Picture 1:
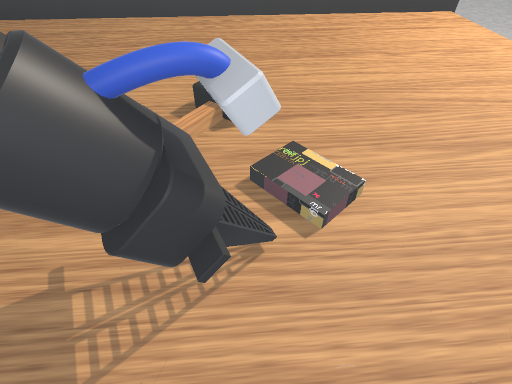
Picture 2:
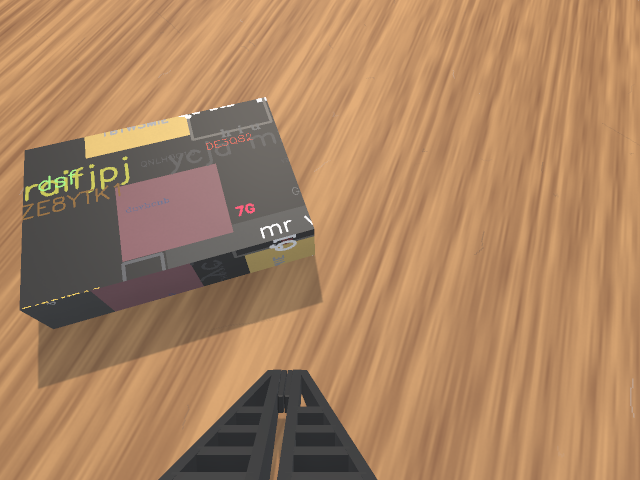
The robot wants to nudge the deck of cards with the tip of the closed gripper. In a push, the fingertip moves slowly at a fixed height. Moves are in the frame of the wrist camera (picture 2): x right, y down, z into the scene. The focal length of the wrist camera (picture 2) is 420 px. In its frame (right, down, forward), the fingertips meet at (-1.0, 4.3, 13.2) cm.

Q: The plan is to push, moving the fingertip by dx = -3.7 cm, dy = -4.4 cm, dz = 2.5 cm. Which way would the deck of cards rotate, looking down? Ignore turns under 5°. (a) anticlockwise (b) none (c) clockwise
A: b
